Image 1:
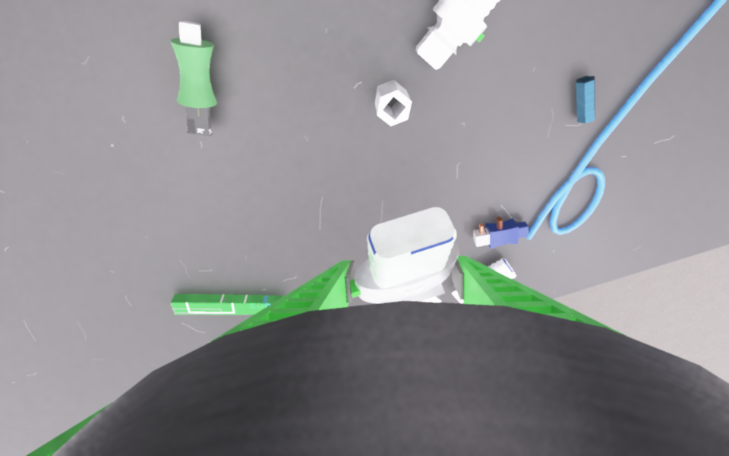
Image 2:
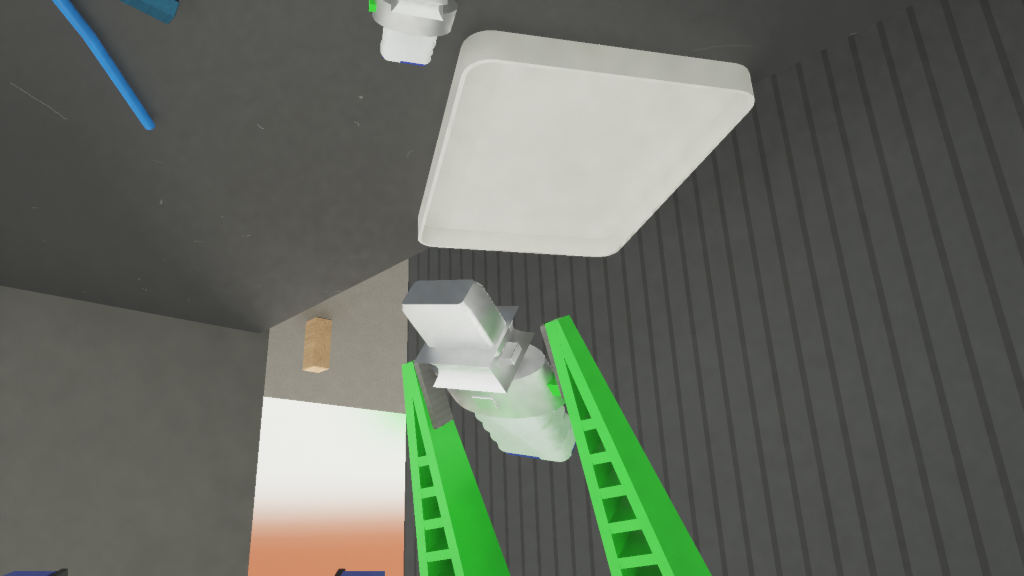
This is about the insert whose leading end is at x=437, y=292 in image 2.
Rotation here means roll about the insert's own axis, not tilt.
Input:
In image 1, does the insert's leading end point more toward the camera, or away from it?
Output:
away

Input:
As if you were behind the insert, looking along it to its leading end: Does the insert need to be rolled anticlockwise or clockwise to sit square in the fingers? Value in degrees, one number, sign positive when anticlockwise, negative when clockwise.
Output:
-18

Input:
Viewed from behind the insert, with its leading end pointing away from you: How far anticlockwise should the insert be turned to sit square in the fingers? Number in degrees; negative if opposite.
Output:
-18

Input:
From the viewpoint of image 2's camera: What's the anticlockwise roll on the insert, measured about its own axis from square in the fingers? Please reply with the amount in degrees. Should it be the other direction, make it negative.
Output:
-18
